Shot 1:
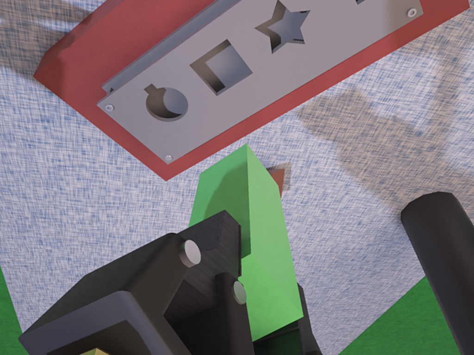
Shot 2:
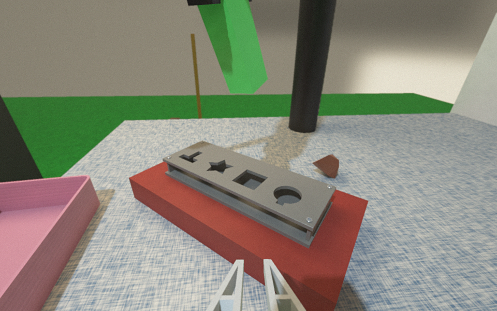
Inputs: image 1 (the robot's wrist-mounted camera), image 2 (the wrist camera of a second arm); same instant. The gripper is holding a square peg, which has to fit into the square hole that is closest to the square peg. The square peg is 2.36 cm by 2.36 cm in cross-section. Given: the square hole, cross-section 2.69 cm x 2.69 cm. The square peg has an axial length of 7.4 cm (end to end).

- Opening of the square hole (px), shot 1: (221, 69)
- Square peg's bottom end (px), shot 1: (239, 179)
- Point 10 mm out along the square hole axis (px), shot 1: (222, 78)
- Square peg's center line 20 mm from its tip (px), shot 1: (239, 202)
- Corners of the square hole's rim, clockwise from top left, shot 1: (189, 65), (227, 38), (253, 73), (216, 96)
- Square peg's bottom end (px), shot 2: (249, 86)
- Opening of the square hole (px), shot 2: (250, 179)
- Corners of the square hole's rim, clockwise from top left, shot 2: (231, 180), (247, 169), (268, 177), (253, 190)
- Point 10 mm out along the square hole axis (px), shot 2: (250, 170)
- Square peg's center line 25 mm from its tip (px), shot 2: (239, 55)
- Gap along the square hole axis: 91.6 mm
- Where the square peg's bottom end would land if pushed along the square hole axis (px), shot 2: (247, 178)
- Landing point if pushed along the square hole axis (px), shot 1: (226, 65)
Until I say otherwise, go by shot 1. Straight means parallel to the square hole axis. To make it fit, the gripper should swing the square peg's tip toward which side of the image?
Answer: Left
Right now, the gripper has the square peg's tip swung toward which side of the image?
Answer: Right
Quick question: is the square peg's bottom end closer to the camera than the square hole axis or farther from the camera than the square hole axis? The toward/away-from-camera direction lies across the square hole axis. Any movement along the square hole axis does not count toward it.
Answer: Closer
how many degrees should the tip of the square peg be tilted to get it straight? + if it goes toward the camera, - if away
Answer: +21°
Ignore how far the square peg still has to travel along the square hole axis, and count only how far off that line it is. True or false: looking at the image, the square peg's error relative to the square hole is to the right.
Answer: True
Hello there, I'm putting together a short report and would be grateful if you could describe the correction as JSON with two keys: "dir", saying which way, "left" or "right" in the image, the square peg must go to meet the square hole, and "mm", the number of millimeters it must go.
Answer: {"dir": "left", "mm": 2.8}
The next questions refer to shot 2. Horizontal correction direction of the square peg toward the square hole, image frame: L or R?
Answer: R
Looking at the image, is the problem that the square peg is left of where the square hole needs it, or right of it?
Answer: It's left of it.
